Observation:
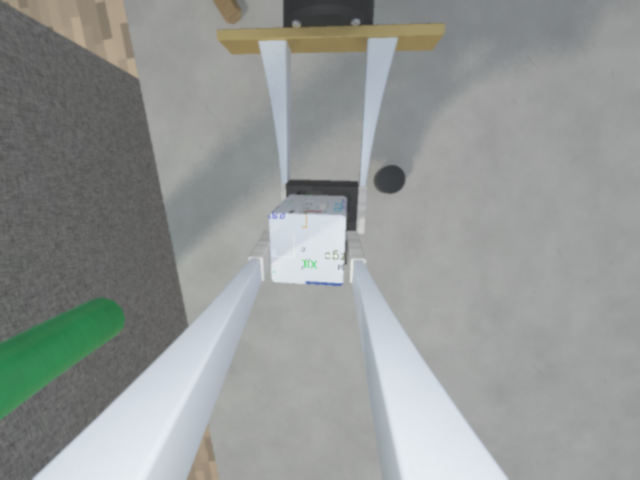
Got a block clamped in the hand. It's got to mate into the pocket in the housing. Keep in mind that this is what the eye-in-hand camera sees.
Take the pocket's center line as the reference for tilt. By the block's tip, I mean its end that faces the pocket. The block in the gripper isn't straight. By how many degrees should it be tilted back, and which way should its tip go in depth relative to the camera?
3.4°, tip toward the camera
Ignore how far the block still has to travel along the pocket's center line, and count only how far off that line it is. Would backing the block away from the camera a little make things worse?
No
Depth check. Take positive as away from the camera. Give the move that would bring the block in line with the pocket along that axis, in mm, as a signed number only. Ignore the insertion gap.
+4
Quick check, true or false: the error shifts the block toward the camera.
True
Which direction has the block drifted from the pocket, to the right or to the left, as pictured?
It has drifted to the left.
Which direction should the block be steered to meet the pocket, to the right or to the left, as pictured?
It should be steered to the right.
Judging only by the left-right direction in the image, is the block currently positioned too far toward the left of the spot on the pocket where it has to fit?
Yes
